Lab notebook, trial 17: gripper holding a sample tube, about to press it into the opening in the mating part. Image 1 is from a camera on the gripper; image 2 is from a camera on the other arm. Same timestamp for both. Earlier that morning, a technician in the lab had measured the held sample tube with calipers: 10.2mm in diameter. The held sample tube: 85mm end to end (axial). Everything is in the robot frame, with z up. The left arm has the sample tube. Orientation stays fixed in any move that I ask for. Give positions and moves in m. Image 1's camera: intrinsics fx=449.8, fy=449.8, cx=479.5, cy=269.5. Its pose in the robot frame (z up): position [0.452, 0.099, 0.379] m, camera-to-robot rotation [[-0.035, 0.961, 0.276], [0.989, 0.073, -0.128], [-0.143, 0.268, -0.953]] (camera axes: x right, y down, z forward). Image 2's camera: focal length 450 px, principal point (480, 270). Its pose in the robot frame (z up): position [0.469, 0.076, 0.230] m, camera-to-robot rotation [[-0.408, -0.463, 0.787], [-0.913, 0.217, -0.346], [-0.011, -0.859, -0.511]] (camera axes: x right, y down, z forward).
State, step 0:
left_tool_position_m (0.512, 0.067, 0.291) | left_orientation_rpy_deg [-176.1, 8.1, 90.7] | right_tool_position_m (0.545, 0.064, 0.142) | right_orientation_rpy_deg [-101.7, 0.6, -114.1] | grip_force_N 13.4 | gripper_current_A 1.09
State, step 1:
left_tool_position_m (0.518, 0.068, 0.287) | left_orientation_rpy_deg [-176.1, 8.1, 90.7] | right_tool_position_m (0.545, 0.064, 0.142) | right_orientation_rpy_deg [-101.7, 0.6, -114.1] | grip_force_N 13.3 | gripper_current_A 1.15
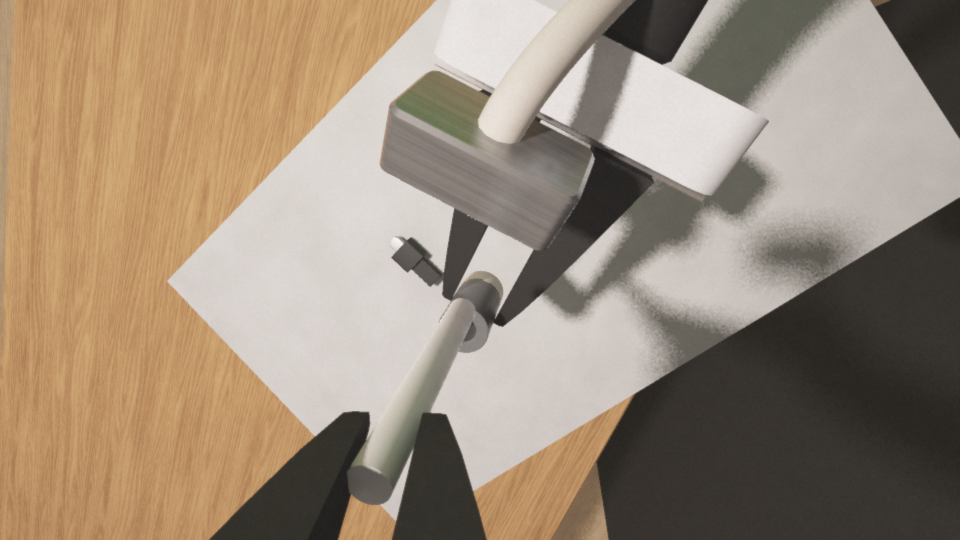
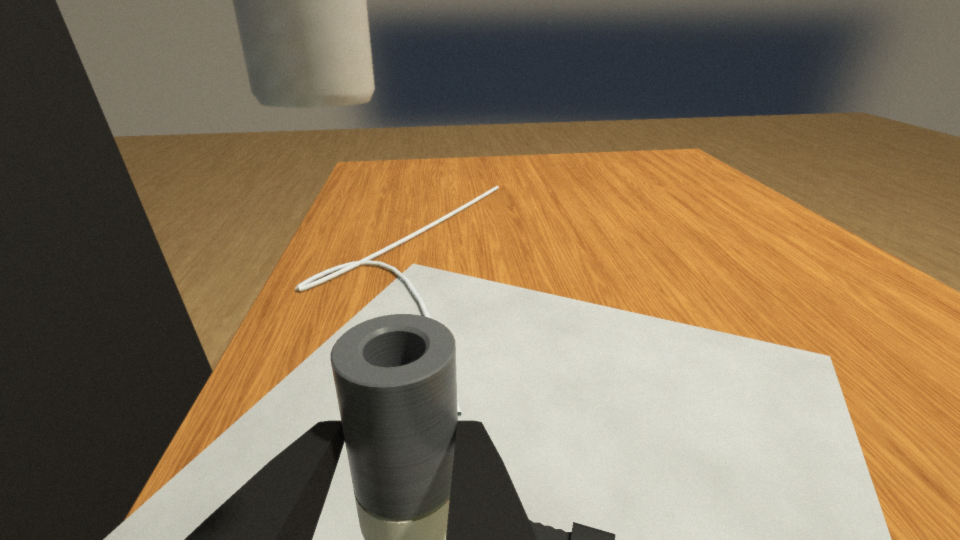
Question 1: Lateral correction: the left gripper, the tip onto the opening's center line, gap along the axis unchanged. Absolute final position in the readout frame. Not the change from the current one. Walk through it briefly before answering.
Now at (0.518, 0.068, 0.287)
Move by (0.038, -0.012, -0.003)
x: 0.518 + 0.038 = 0.556
y: 0.068 - 0.012 = 0.056
z: 0.287 - 0.003 = 0.284
So: (0.556, 0.056, 0.284)
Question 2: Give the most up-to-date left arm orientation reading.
[-176.1, 8.1, 90.7]
